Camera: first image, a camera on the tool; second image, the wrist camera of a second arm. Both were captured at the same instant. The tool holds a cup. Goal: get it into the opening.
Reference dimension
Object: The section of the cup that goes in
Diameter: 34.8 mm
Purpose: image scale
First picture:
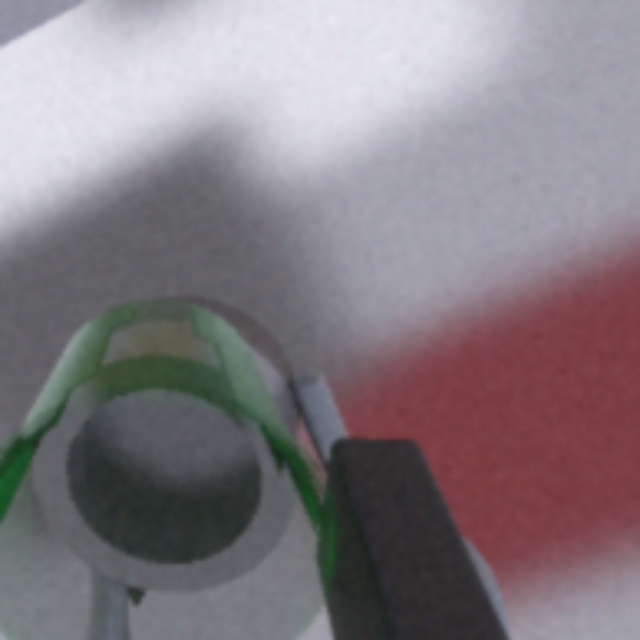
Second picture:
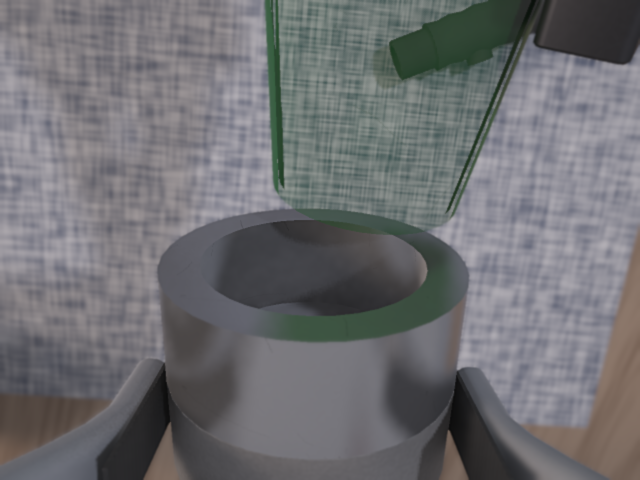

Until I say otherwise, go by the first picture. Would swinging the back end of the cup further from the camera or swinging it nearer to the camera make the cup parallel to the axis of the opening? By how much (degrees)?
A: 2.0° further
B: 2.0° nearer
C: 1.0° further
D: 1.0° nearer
B
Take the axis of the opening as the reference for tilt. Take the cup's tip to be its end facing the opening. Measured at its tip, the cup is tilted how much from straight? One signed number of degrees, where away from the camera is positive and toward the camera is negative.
-2.0°
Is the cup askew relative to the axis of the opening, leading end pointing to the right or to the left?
left
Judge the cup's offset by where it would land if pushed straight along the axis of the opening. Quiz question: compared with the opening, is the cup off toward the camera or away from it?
Toward it
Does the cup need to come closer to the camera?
No.
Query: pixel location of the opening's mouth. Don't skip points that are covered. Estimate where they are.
[163, 480]
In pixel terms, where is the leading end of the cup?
[158, 393]
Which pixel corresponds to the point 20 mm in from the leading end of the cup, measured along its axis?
[156, 455]
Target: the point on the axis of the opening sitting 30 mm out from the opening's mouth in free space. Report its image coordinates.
[134, 570]
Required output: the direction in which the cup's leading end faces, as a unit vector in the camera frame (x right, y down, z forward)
[-0.01, -0.49, 0.87]
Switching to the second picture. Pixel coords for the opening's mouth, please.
[313, 259]
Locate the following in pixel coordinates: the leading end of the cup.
[364, 187]
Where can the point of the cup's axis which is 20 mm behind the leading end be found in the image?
[383, 82]
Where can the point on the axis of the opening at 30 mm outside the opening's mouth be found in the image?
[318, 71]
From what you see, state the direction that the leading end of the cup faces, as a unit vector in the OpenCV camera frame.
[-0.11, 0.85, 0.52]
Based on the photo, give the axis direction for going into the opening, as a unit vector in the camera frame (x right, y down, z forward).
[-0.02, 0.92, 0.40]
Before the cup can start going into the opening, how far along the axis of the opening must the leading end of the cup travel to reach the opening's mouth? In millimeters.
6.8 mm
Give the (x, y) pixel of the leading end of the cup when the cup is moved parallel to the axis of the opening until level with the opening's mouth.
[362, 221]
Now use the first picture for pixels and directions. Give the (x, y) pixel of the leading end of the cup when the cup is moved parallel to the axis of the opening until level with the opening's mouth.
[164, 379]
